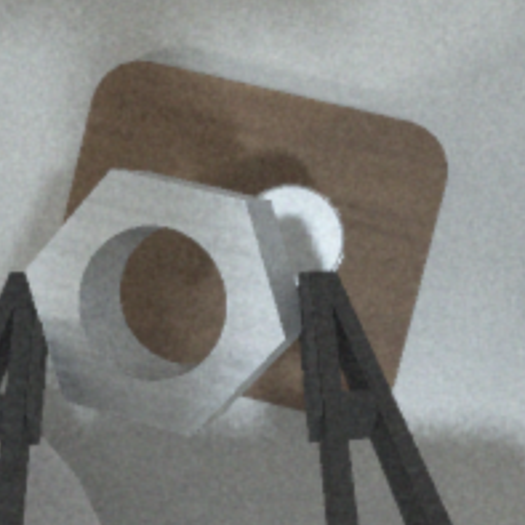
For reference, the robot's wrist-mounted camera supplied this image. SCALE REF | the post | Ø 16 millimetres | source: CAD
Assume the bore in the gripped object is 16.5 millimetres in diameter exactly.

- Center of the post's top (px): [290, 238]
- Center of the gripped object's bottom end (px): [186, 294]
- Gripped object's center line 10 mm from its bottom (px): [161, 300]
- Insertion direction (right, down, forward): [0.09, -0.05, 0.99]
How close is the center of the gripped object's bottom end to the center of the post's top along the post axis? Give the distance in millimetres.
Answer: Can't tell exactly when looking along the axis: about 19 to 37 mm. A side view would settle it.
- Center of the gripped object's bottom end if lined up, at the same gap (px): [289, 226]
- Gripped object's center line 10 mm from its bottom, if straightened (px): [178, 294]
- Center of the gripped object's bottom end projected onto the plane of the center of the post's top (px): [206, 294]
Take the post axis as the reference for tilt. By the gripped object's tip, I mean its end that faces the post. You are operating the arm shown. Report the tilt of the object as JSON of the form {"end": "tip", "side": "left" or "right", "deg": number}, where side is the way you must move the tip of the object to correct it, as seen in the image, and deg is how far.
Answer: {"end": "tip", "side": "left", "deg": 11}
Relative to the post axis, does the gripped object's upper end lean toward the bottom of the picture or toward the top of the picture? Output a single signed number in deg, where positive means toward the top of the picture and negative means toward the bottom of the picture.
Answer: -4
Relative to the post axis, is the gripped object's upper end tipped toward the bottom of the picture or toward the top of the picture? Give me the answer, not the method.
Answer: Down
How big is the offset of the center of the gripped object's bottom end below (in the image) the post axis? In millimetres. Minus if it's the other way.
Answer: 7.9
